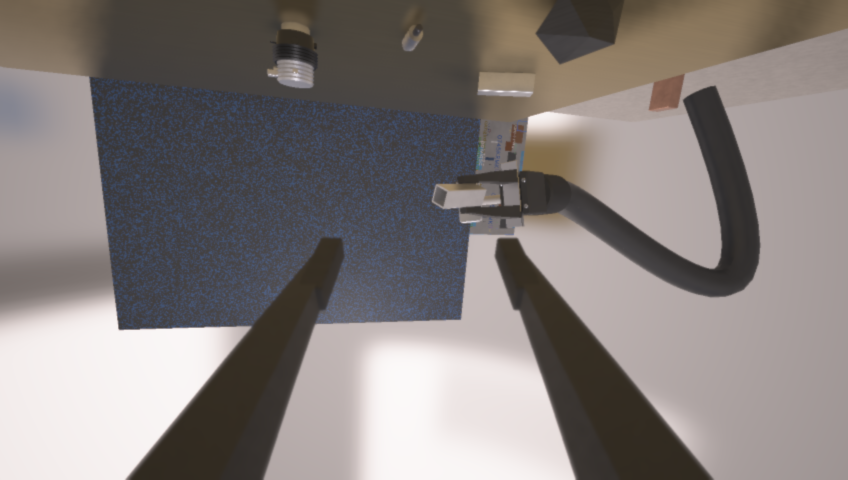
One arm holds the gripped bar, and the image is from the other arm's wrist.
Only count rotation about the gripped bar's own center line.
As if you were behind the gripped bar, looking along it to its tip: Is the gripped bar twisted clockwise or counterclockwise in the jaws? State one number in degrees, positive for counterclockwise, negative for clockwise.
+29
